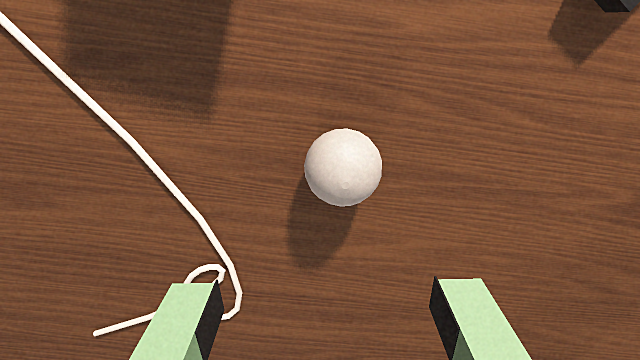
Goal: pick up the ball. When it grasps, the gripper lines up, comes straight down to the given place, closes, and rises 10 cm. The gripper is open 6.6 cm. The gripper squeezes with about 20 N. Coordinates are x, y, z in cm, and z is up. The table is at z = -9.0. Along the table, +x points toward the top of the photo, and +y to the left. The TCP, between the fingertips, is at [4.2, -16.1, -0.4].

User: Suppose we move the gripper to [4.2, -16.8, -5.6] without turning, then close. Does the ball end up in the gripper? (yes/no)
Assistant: no

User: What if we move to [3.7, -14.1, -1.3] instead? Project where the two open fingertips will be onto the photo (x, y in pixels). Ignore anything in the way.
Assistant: [176, 286] and [364, 283]

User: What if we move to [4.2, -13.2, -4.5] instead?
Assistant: [182, 221] and [335, 218]

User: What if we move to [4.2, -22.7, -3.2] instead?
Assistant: [408, 240] and [577, 237]

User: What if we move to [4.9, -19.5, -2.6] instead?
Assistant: [328, 235] and [508, 232]

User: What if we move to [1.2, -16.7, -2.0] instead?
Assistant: [258, 319] and [423, 317]

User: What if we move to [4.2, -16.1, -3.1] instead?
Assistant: [241, 240] and [409, 237]

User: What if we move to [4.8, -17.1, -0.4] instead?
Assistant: [253, 282] and [469, 278]

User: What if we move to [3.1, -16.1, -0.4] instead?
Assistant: [226, 321] and [425, 318]
